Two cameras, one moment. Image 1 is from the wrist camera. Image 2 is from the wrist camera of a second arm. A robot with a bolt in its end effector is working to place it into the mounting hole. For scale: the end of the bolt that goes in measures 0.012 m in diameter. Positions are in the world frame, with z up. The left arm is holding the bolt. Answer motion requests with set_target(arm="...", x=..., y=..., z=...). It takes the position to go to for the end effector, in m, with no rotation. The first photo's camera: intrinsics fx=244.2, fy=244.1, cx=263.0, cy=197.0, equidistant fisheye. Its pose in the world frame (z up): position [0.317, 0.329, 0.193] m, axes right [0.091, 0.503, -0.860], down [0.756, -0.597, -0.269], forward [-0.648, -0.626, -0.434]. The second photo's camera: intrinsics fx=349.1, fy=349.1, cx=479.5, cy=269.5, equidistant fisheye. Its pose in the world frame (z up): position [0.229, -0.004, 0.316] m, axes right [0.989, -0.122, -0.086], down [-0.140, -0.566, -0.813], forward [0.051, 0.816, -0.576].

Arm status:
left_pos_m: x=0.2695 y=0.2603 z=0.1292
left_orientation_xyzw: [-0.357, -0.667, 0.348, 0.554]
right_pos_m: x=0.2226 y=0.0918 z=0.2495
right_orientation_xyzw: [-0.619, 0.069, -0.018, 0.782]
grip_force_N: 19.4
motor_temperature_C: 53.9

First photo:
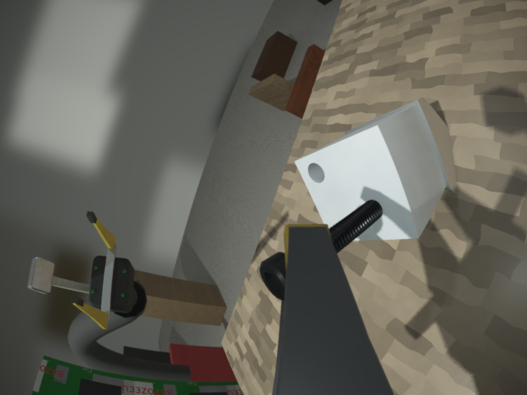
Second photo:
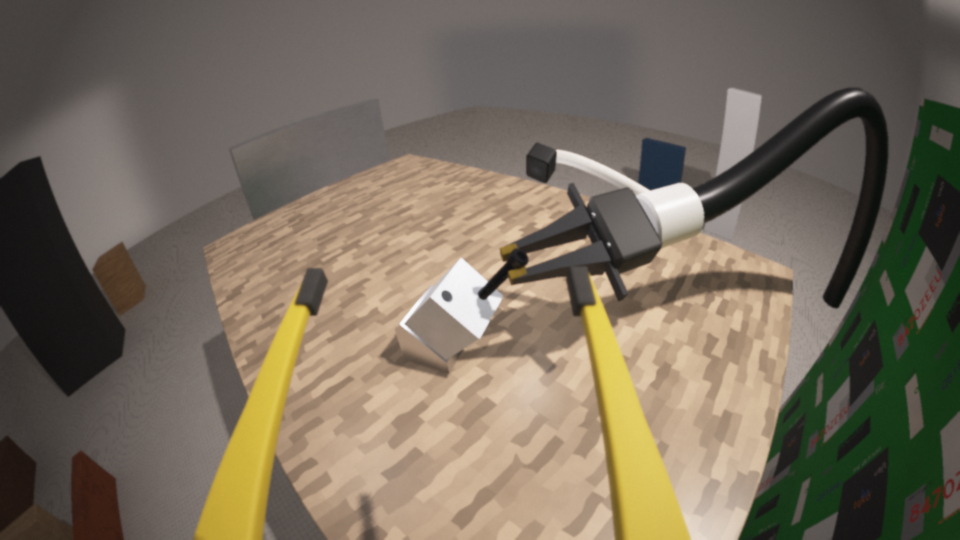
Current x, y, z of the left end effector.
x=0.2695 y=0.2603 z=0.1292

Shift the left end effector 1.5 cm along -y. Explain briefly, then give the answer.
Now at x=0.2695 y=0.2603 z=0.1292
Move by x=0.0000 y=-0.0150 z=0.0000
x: 0.2695 + 0.0000 = 0.2695
y: 0.2603 - 0.0150 = 0.2453
z: 0.1292 + 0.0000 = 0.1292
Answer: set_target(arm="left", x=0.2695, y=0.2453, z=0.1292)

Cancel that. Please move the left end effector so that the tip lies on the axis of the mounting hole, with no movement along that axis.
set_target(arm="left", x=0.2349, y=0.2434, z=0.1488)
